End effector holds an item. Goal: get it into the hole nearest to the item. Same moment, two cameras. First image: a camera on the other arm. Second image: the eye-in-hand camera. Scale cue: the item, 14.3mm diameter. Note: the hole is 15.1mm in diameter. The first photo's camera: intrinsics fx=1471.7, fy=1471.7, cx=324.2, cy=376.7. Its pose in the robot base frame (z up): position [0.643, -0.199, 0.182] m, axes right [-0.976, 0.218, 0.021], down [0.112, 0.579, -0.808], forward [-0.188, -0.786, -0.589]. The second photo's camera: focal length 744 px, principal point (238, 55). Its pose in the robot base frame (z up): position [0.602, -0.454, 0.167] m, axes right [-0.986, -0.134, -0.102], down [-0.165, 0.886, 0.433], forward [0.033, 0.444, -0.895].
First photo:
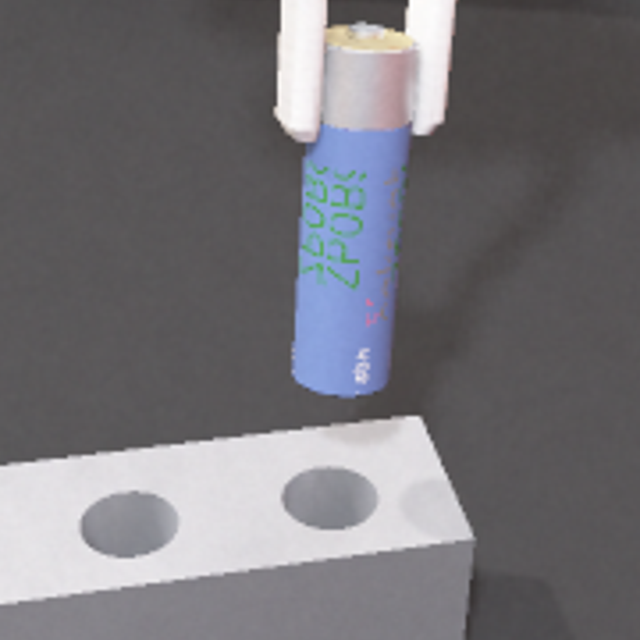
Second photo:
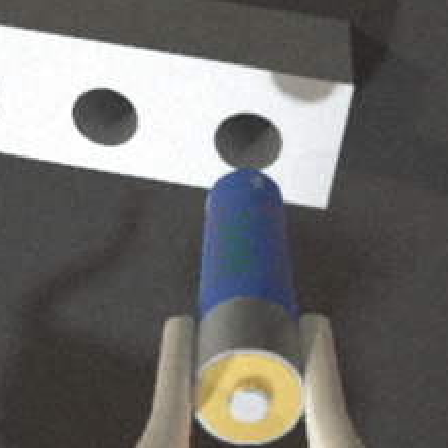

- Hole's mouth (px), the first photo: (330, 497)
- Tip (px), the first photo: (340, 376)
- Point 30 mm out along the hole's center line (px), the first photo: (334, 338)
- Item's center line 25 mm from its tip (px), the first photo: (352, 215)
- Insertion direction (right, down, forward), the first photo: [-0.02, 0.81, 0.59]
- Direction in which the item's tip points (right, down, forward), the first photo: [-0.06, 0.90, 0.43]
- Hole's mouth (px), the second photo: (247, 142)
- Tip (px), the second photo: (245, 202)
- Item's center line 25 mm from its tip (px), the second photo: (246, 280)
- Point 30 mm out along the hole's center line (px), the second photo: (232, 233)
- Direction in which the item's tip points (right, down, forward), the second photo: [0.00, -0.29, 0.96]
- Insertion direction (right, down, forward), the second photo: [0.10, -0.43, 0.90]
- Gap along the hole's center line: 22.2 mm
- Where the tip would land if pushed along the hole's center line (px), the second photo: (254, 138)
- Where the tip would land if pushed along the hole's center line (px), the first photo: (336, 491)
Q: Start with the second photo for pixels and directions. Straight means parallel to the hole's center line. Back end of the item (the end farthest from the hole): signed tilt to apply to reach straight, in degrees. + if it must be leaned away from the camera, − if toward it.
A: 10°
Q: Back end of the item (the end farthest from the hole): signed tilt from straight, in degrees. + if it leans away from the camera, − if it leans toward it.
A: -10°
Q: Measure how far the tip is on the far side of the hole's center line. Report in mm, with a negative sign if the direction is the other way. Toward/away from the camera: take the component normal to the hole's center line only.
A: -1.2
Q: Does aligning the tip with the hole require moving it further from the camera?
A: Yes
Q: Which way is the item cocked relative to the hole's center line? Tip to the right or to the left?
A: Left
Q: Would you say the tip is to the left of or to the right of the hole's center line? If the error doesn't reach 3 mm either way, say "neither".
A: neither
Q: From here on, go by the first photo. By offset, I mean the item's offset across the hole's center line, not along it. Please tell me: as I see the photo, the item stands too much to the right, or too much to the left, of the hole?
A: Too much to the right
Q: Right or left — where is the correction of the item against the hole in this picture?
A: Left
